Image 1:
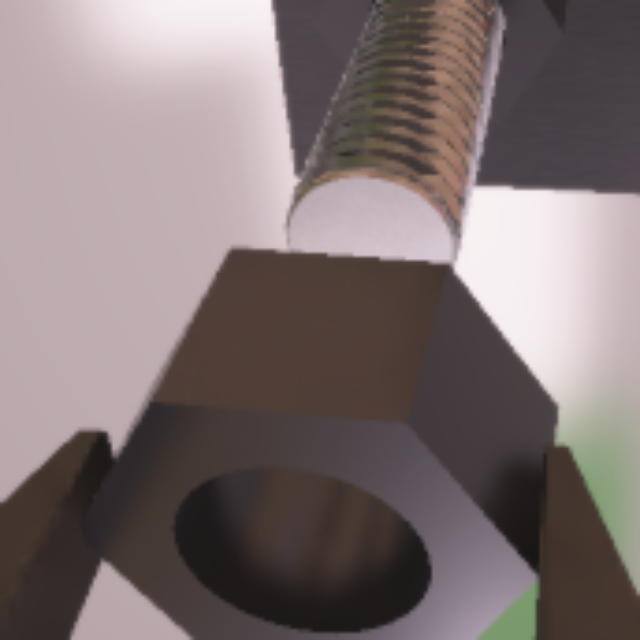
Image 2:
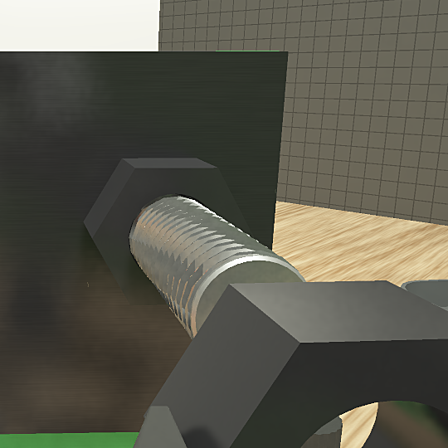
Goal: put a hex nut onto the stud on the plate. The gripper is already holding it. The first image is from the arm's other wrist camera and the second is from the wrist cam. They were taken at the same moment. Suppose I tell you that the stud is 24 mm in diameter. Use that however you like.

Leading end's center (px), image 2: [295, 409]
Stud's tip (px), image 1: [370, 243]
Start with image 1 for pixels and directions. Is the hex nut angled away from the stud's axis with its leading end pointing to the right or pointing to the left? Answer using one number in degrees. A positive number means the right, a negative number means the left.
1.8
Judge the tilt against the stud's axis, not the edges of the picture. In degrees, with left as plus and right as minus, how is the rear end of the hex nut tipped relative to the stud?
+1.8°
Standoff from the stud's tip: 28 mm
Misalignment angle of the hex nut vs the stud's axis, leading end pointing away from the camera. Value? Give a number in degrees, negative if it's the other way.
-1.0
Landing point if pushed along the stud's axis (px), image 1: [401, 226]
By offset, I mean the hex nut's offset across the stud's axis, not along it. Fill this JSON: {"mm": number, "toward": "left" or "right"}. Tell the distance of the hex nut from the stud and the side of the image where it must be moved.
{"mm": 3, "toward": "left"}
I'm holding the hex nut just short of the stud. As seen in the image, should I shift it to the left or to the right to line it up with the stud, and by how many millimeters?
To the left, 3 mm
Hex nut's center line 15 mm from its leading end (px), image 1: [318, 505]
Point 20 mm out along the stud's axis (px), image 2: [302, 364]
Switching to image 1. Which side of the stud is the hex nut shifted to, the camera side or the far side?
The camera side, 4 mm.
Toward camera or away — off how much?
4 mm toward the camera.
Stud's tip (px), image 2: [254, 316]
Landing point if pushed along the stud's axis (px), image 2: [229, 333]
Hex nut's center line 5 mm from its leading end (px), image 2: [313, 428]
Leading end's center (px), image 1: [356, 388]
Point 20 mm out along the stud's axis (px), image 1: [336, 355]
